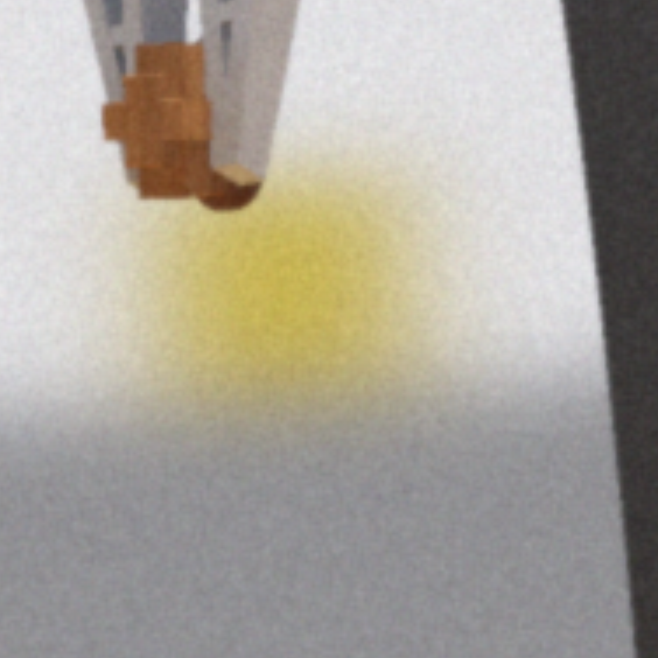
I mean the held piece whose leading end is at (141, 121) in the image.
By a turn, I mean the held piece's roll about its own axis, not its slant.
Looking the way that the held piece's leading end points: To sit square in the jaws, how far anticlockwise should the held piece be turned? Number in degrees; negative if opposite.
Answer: -8

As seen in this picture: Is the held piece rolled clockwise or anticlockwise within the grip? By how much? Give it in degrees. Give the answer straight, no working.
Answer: 8° clockwise

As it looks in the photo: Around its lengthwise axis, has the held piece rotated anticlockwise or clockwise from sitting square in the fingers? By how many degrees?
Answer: 8° clockwise
